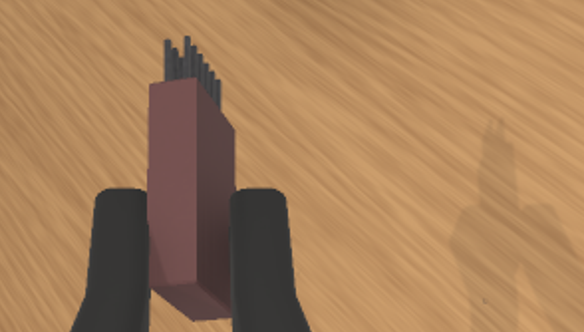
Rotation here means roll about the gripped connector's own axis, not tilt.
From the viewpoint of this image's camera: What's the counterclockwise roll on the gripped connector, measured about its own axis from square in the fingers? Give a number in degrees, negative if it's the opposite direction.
18
